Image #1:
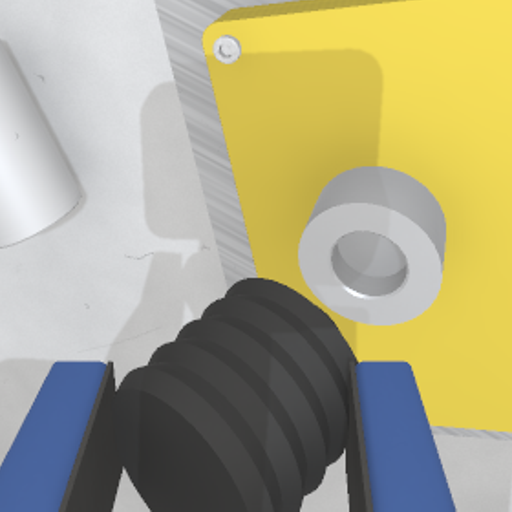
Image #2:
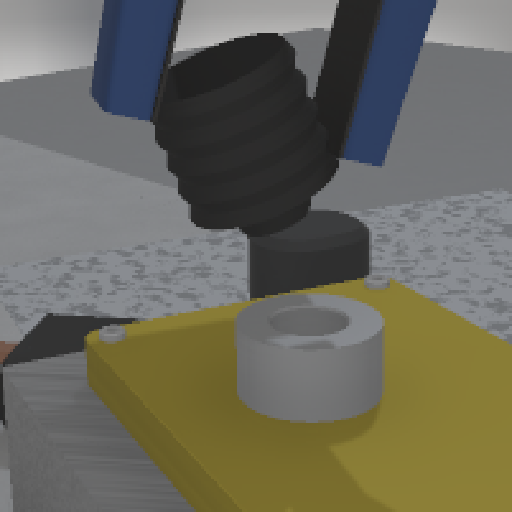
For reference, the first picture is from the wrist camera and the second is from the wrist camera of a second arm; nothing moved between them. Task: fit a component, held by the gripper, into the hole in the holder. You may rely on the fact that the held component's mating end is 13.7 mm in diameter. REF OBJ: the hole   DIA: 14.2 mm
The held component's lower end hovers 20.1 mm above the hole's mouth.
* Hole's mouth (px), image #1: (368, 266)
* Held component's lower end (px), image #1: (311, 335)
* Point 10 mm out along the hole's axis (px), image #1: (358, 302)
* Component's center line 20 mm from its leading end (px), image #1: (229, 423)
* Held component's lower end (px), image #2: (275, 217)
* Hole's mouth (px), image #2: (308, 320)
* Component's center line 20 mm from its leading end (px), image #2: (234, 118)
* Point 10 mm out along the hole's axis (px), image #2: (308, 268)
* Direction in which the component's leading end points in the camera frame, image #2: [0.38, 0.86, 0.33]
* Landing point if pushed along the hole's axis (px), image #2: (277, 322)
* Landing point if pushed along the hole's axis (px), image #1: (337, 258)
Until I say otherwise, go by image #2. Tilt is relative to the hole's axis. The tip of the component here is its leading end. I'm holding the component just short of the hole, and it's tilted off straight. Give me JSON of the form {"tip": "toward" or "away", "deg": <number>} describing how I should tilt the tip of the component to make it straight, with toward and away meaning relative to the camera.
{"tip": "toward", "deg": 7.8}
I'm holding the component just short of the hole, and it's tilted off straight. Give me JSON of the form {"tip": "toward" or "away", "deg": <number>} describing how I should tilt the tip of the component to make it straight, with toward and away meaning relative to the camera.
{"tip": "toward", "deg": 7.8}
